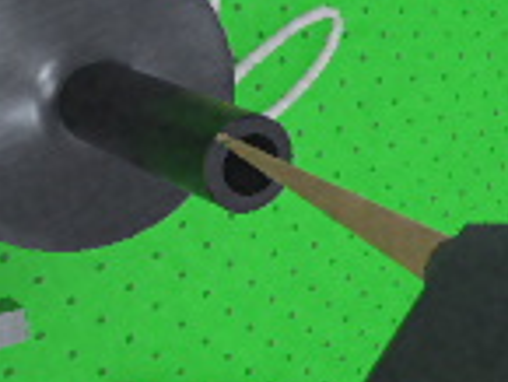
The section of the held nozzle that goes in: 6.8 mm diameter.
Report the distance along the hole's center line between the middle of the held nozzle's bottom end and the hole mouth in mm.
0.2 mm
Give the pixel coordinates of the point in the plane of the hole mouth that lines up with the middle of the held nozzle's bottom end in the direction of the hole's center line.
(219, 136)
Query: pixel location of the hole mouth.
(251, 165)
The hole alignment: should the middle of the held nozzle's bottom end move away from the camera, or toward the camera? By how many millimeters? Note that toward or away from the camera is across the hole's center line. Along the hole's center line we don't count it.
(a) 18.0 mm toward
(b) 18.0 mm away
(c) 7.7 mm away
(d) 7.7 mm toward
c
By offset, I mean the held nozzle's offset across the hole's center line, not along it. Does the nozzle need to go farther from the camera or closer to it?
Farther from the camera, by 7.7 mm.
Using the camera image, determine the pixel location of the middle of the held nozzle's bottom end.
(220, 137)
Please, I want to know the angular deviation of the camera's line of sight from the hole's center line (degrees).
36.9°
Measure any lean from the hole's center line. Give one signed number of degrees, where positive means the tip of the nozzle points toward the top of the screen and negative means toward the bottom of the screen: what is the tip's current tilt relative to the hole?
5.0
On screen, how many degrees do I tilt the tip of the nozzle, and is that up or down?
5.0°, down
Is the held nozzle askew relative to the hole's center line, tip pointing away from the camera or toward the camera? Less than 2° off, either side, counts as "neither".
Toward
